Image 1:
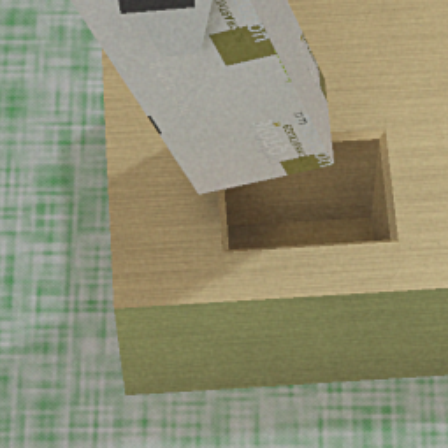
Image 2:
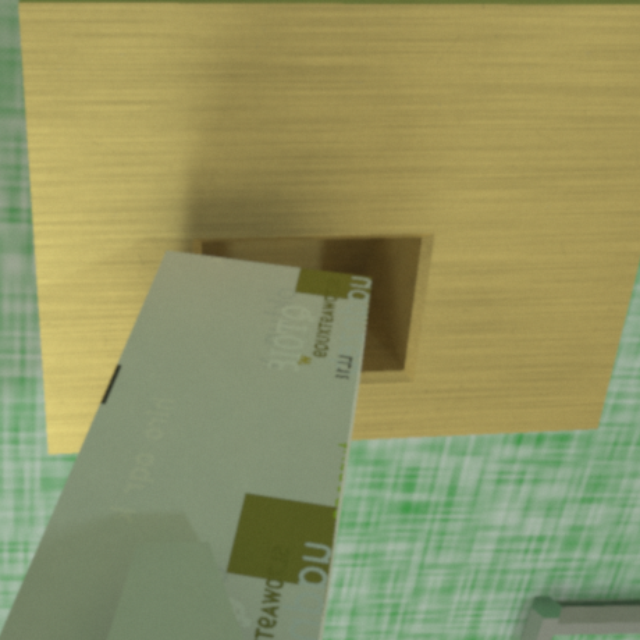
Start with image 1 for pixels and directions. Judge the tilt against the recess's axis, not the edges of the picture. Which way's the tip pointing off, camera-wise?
Away from the camera.
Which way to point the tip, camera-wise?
Toward the camera.
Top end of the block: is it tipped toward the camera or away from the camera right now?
toward
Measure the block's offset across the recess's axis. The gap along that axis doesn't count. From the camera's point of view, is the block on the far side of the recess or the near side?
The far side
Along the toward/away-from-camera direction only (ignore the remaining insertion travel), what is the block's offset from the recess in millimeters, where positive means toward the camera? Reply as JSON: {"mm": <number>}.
{"mm": -6.0}
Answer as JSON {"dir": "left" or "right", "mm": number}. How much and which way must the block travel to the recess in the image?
{"dir": "right", "mm": 10.1}
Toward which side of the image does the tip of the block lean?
Right
